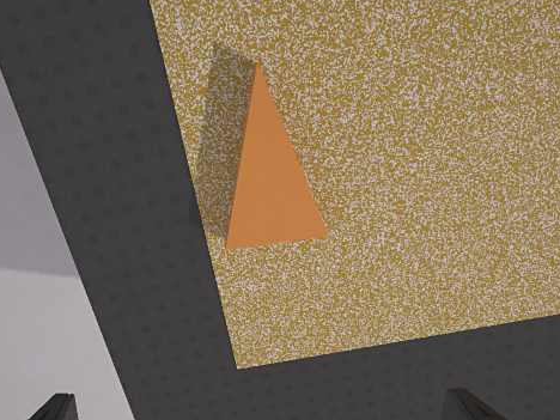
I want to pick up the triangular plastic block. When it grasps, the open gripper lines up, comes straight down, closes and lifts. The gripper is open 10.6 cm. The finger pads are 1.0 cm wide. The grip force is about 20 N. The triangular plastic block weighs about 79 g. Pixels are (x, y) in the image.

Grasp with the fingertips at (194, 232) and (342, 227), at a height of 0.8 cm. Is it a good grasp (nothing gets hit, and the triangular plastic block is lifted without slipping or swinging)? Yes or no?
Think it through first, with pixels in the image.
Way in: clear.
The fingers overlap it by 1.2 cm from their tips.
Width at the pads: 7.1 cm
Once gripped, the pads press on it about 5° from head-on.
Weight: about 79 g
Center of mass: (269, 184), 3.7 cm horizontally from the middle of where it's gripped
The pads can hold that.
Answer: Yes
